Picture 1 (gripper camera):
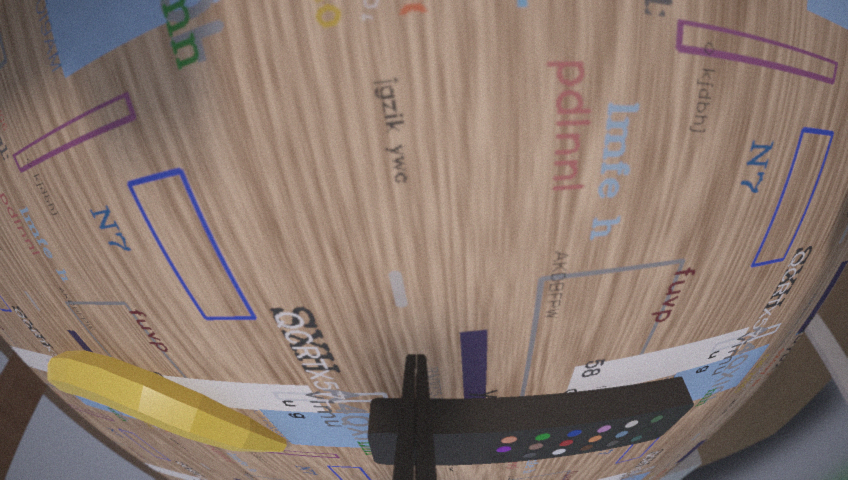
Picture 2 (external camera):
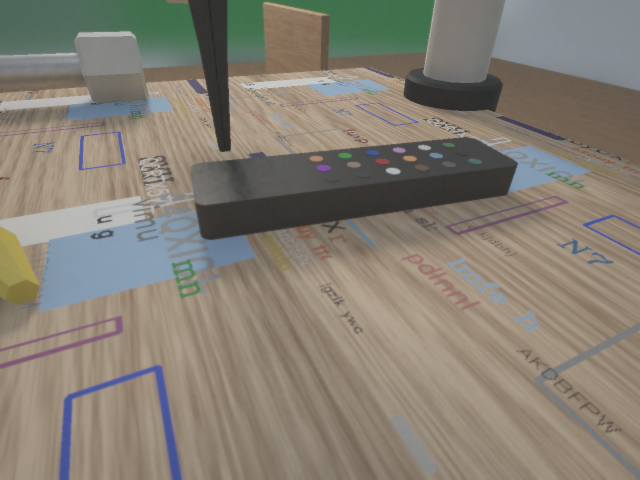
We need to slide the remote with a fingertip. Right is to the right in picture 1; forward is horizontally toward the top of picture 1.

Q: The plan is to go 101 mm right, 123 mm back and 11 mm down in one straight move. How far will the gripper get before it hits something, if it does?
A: About 46 mm
